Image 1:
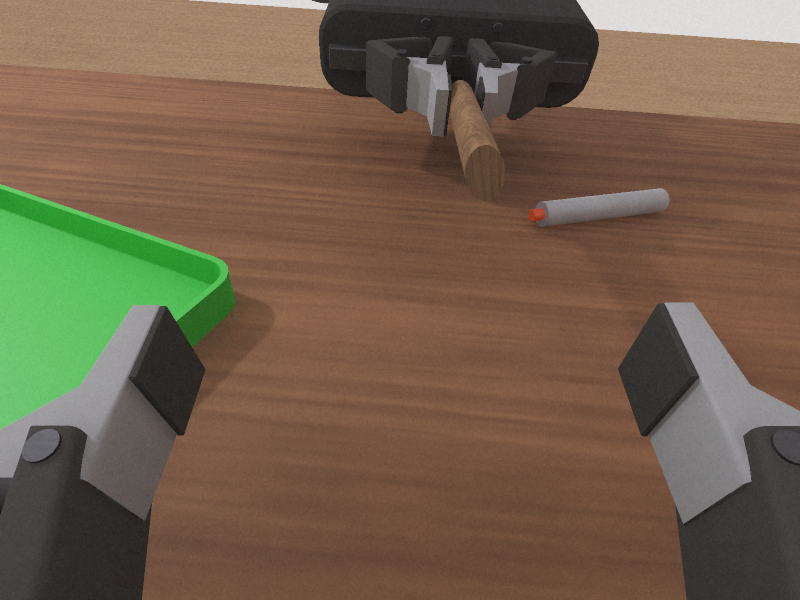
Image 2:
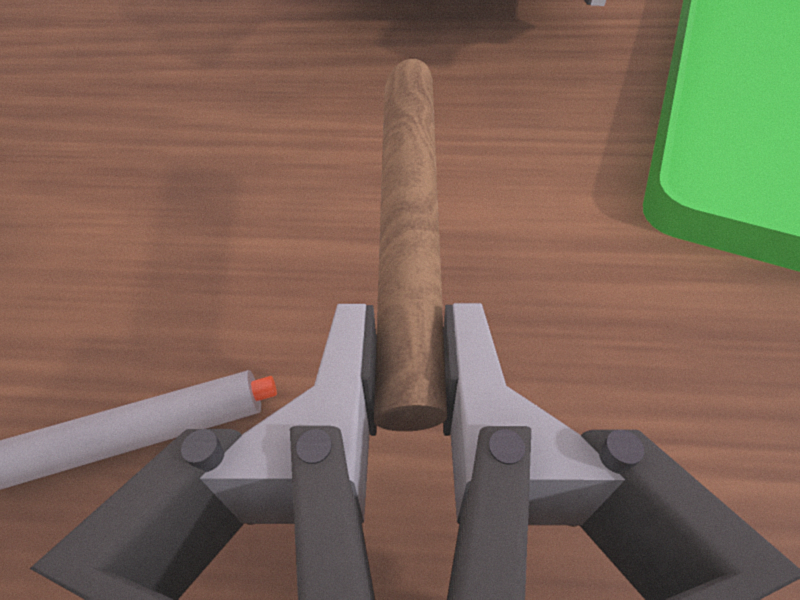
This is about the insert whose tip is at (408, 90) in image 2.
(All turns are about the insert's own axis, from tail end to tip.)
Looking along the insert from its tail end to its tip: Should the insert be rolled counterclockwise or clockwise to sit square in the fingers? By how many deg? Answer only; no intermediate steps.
13.0° counterclockwise
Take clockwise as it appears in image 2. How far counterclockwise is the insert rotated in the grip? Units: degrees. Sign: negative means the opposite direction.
-13.0
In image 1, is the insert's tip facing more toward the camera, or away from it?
Toward
